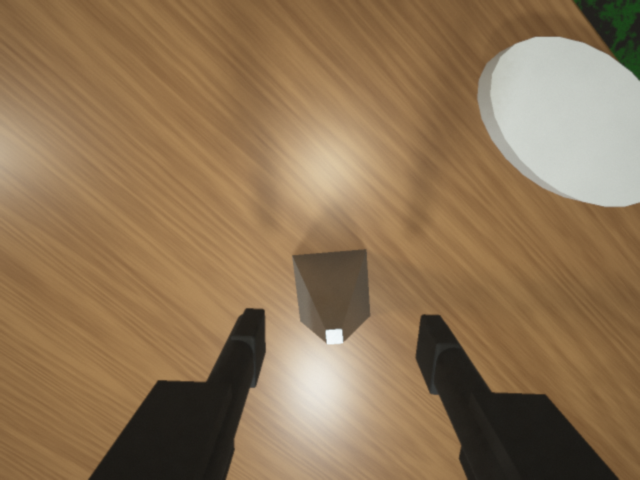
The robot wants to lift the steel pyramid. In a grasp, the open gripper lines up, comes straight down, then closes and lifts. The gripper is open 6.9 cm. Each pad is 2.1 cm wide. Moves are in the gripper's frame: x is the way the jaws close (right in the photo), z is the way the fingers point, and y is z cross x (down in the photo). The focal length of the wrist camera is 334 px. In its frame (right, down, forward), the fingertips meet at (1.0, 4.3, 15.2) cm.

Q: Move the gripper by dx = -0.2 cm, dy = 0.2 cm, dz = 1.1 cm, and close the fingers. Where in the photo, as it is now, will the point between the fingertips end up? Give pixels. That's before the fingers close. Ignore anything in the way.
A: (335, 325)

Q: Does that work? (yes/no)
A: yes
